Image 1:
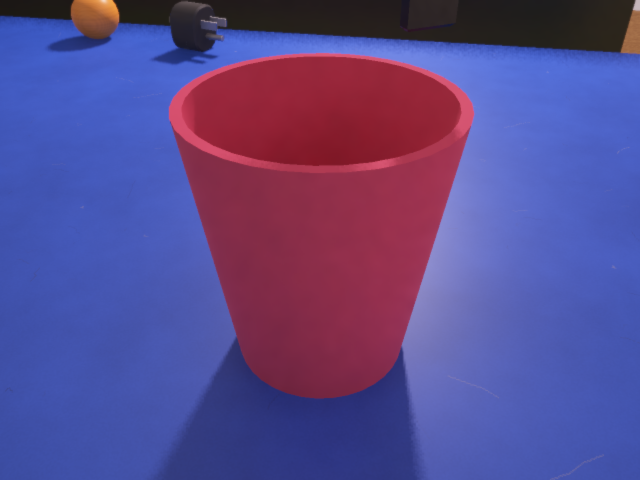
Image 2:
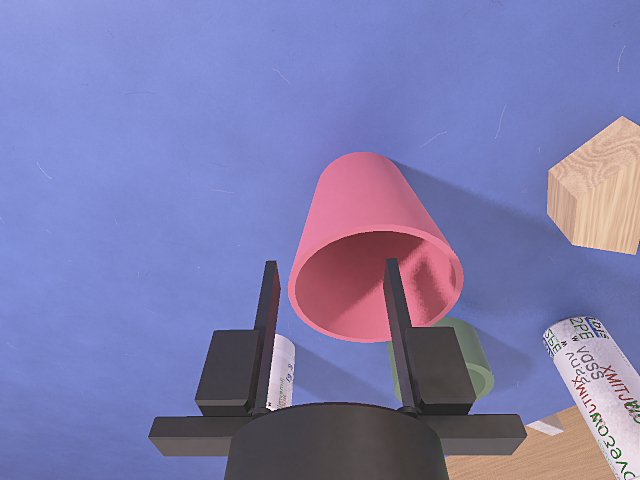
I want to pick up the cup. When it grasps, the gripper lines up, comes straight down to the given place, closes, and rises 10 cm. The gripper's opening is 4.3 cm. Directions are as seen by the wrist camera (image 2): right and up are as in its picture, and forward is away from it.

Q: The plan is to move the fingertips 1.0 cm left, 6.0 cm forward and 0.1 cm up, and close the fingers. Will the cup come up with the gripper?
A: Yes
